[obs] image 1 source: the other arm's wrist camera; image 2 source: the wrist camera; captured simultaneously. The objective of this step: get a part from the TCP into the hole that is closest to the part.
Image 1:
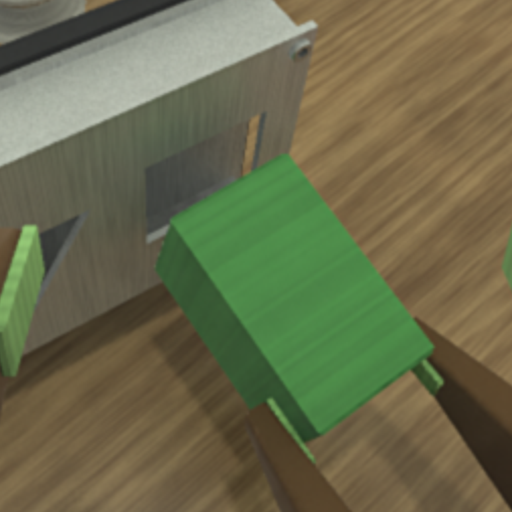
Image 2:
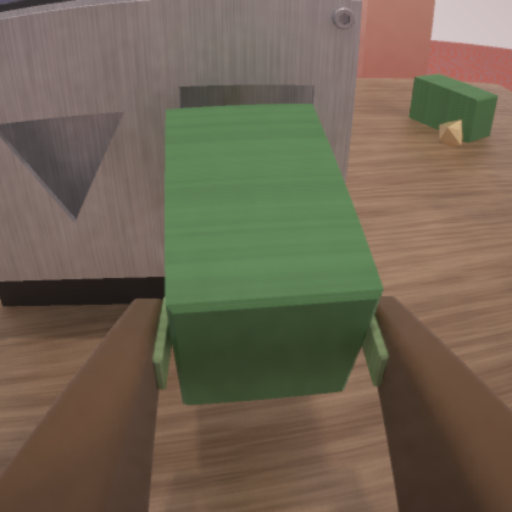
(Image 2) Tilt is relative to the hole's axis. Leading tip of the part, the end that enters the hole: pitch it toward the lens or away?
Away
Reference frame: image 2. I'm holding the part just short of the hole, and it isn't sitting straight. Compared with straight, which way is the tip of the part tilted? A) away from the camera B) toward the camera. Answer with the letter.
B
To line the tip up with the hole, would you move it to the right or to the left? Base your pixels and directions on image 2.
Right
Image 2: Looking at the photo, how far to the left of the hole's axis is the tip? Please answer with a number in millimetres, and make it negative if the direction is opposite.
3
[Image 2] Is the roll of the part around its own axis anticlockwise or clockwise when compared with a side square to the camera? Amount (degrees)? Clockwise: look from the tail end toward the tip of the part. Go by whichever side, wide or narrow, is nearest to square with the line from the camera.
Clockwise, 8.4°
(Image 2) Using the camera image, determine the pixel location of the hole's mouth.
[246, 146]
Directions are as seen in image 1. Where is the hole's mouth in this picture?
[204, 180]
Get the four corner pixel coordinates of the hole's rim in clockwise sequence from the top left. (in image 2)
[178, 86], [314, 85], [306, 200], [186, 203]
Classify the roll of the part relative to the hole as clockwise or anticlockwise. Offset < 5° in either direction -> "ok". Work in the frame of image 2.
ok
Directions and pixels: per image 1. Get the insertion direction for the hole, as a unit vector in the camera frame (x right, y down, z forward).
[-0.53, -0.73, 0.43]
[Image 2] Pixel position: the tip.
[238, 160]
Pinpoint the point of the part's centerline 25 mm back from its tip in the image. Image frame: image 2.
[248, 218]
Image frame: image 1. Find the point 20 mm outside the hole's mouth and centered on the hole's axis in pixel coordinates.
[241, 229]
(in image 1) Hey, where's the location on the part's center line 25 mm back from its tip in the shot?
[265, 280]
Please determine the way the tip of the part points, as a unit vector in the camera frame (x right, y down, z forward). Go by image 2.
[-0.08, -0.78, 0.62]
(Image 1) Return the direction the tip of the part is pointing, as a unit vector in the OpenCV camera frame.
[-0.56, -0.79, 0.22]
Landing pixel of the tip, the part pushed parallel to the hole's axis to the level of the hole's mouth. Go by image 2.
[237, 146]
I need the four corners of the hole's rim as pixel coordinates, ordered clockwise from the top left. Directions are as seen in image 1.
[145, 168], [266, 110], [253, 190], [146, 244]
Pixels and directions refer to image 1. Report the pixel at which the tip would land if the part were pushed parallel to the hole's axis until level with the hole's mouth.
[195, 184]
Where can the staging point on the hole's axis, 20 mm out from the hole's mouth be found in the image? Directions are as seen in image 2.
[250, 173]
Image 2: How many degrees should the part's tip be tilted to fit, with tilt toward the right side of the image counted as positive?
2.4°
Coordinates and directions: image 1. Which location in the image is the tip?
[215, 211]
